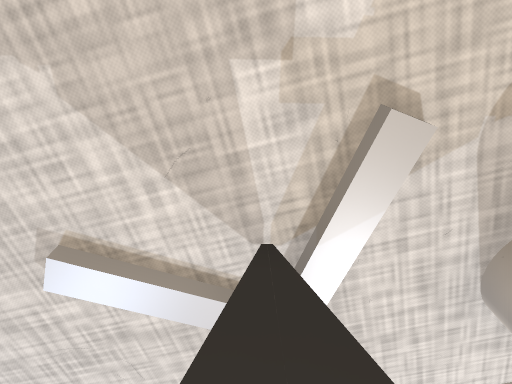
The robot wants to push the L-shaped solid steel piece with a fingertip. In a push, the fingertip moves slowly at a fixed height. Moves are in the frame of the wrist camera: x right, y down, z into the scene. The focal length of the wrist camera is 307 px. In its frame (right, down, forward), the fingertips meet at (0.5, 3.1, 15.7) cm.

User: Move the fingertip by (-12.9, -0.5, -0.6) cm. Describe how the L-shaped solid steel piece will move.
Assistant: It slides along with almost no turn.
